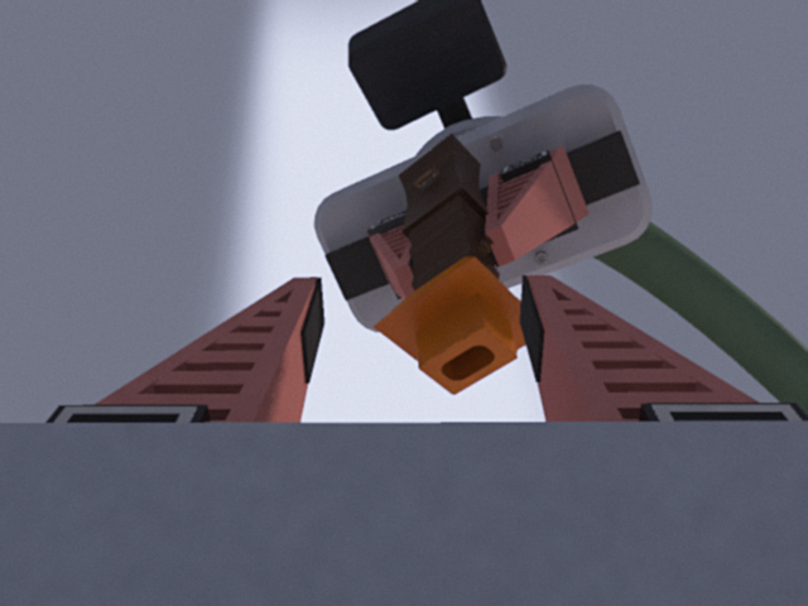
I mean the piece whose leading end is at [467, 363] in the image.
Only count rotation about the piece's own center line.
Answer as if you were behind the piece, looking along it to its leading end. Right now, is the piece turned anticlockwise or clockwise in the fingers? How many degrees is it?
Clockwise, 15 degrees
